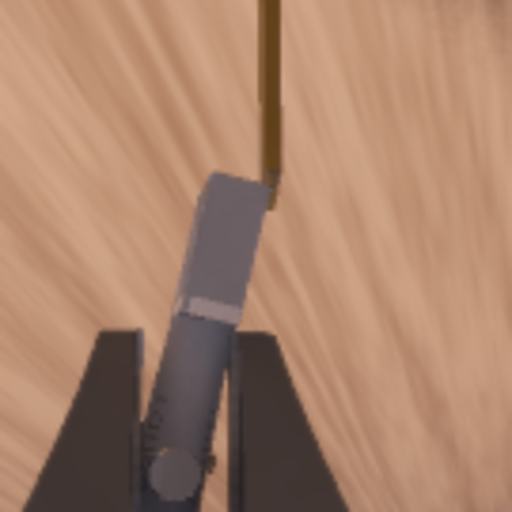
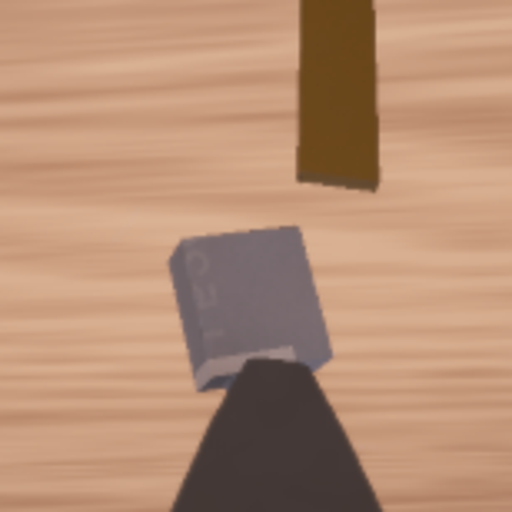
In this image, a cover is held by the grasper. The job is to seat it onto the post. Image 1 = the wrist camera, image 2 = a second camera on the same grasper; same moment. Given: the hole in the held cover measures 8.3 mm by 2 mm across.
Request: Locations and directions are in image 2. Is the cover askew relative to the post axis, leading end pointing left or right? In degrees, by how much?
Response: left, 15 deg
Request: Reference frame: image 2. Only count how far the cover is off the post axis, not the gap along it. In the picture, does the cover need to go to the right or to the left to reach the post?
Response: It needs to go to the right.
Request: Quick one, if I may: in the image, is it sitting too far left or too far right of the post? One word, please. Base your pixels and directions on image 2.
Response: left
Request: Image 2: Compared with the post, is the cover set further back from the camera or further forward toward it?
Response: Further back
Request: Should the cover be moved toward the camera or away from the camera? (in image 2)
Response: toward the camera
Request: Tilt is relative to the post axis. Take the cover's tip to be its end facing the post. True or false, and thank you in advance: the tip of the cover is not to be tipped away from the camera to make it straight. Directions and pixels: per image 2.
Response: False
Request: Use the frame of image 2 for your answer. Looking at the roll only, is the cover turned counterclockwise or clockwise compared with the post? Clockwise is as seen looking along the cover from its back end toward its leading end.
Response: clockwise
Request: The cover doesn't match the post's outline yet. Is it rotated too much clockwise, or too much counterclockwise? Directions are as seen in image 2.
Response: It's rotated too much clockwise.
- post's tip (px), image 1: [270, 193]
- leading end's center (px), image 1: [233, 189]
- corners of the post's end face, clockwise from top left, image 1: [267, 173], [281, 173], [274, 212], [260, 211]
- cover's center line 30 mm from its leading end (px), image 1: [163, 494]
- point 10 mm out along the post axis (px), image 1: [271, 280]
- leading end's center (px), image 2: [233, 241]
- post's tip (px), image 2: [338, 184]
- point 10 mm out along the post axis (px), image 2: [338, 273]
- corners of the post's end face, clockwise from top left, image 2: [299, 174], [379, 185], [375, 194], [296, 183]
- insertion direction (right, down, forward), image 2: [0.01, -0.83, 0.56]
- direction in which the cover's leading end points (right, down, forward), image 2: [-0.24, -0.92, 0.30]
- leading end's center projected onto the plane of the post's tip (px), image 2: [235, 198]
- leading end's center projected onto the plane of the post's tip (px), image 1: [233, 143]
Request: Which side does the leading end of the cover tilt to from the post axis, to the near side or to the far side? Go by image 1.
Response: near side
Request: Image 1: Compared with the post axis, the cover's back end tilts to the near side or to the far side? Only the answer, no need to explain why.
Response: far side
